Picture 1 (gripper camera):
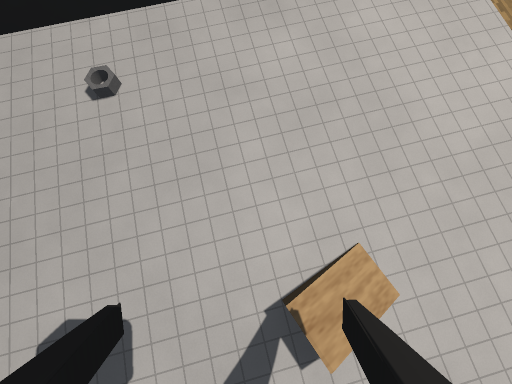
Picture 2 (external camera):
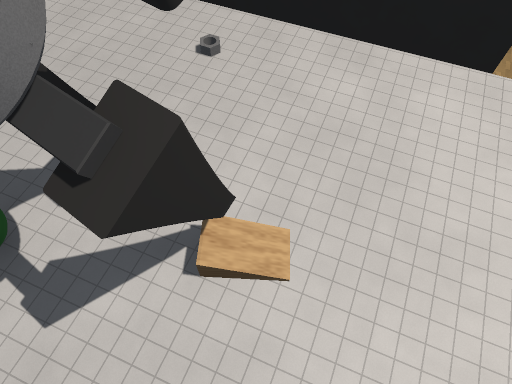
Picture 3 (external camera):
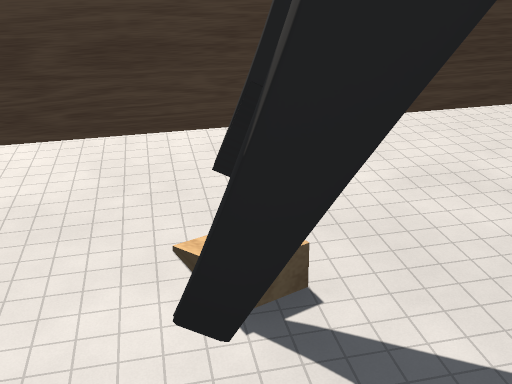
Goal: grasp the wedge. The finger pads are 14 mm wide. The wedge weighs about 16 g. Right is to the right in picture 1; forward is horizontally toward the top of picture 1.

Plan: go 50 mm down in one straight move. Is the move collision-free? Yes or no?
No
